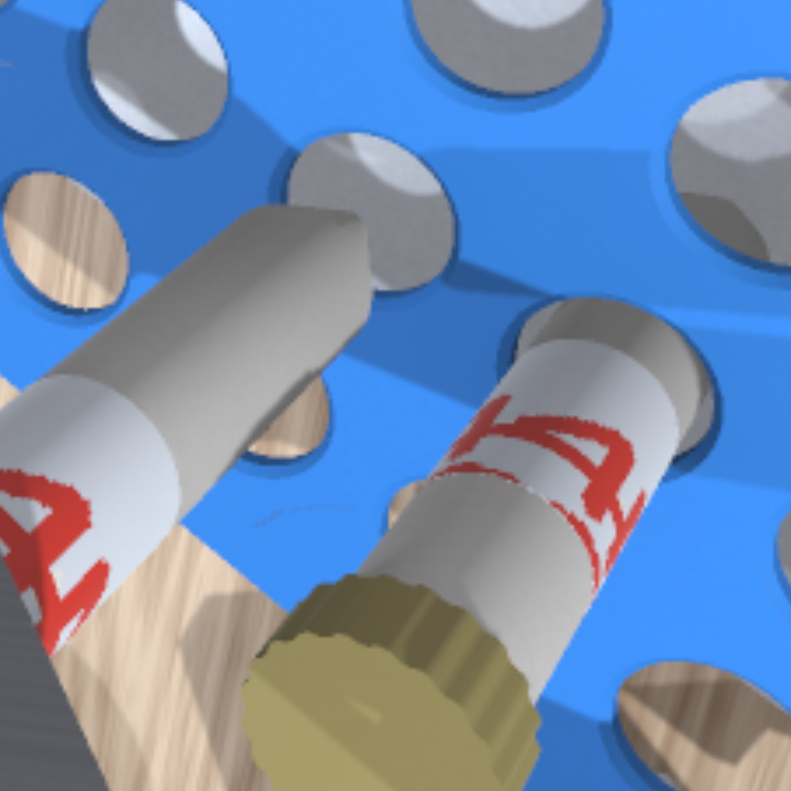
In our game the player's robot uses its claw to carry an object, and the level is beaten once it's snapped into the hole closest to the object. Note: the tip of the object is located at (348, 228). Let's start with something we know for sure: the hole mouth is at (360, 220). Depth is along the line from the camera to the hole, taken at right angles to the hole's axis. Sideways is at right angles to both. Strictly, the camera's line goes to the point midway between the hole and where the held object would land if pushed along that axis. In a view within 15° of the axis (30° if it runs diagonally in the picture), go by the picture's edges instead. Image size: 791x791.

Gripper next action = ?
It's lined up and straight, so slide it straight in.
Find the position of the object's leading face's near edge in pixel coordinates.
(360, 217)
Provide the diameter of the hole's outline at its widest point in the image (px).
186 px
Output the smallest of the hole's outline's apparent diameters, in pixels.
151 px
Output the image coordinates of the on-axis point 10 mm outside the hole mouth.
(308, 268)
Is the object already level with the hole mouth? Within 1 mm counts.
No
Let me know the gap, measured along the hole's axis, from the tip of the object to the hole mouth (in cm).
0.28 cm
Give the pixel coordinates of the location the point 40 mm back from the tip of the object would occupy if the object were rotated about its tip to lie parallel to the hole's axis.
(87, 470)
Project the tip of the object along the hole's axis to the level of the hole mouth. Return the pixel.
(362, 215)
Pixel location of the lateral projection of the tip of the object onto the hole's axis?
(346, 233)
